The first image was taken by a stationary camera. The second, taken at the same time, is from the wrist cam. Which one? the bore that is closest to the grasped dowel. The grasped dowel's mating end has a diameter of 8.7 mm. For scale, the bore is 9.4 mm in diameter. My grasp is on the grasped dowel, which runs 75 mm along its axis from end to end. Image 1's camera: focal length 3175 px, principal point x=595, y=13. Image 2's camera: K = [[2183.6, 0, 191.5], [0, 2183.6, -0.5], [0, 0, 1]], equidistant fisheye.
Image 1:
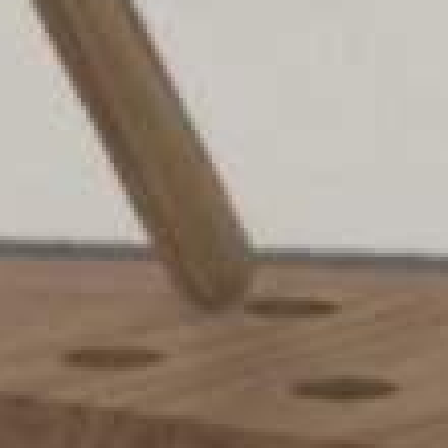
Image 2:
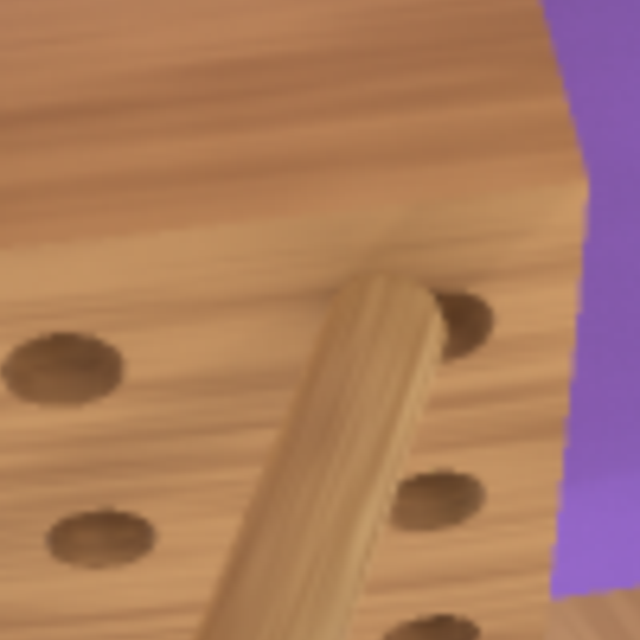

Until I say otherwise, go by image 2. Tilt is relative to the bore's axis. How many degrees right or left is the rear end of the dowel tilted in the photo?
18° left.

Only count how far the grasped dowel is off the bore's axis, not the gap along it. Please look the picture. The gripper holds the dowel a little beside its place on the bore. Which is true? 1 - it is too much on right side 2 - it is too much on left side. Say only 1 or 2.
2

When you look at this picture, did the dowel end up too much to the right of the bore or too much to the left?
left

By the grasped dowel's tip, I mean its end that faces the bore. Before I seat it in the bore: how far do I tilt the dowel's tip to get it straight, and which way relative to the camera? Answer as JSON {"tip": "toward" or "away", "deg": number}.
{"tip": "toward", "deg": 19}

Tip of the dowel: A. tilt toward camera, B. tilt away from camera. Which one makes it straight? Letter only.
A

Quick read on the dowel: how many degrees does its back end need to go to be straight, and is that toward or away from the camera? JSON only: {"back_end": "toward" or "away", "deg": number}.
{"back_end": "away", "deg": 19}

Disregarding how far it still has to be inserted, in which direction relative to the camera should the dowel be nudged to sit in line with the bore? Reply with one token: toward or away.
away

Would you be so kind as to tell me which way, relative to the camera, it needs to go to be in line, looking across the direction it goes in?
Away from the camera
